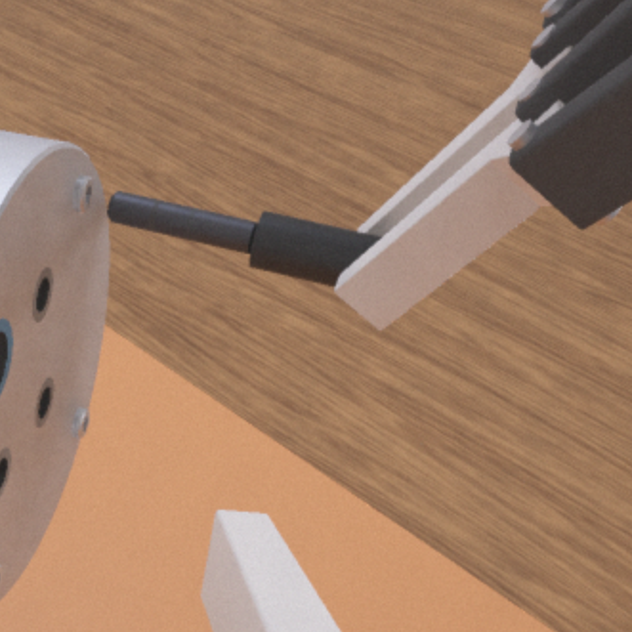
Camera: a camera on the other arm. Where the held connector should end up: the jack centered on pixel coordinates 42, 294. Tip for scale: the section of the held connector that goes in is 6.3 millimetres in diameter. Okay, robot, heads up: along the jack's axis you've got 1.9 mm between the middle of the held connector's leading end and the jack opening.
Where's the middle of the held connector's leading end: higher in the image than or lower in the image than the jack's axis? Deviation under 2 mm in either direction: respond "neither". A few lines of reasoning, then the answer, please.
Tip at (110, 205), jack at (42, 294)
Gap along the axis ≈ 1.9 mm
Pushed straight in, it lands at (101, 203)
Its miss has a component of 100.7 px up in the image
Scale that way ≈ 5.33 px/mm
Offset = 100.7 / 5.33 = 18.9 mm
Answer: higher
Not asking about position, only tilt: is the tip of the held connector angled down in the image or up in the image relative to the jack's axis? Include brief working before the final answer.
Tip at (110, 205)
30 mm back along its center line: (257, 239)
If it were straight, that would be at (257, 233)
The difference has a component of 5.3 px down in the image
At about 5.31 px/mm, that's 5.3 / 5.31 = 1.0 mm
Its rear end leans asin(1.0 / 30) = 2° that way, so its tip points up in the image
Answer: up
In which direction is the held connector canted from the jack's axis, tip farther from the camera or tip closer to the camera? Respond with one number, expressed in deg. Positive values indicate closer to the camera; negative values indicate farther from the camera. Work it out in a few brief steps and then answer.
If it were straight, the held connector would be seen about 74° from end-on
It's seen about 76° from end-on
Its rear end leans 76 - 74 = 2° farther from the camera, so its tip points closer to the camera
Answer: +2
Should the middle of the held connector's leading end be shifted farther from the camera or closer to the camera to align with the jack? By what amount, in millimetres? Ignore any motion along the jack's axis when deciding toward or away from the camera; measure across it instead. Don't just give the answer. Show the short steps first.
Tip at (110, 205), jack at (42, 294)
Gap along the axis ≈ 1.9 mm
Pushed straight in, it lands at (101, 203)
Its miss has a component of 40.5 px farther from the camera
Scale that way ≈ 1.54 px/mm
Offset = 40.5 / 1.54 = 26.3 mm
Answer: 26.3 mm closer
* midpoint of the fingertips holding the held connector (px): (369, 278)
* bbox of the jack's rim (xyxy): [36, 276, 49, 312]
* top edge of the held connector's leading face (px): (113, 194)
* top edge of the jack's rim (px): (46, 276)
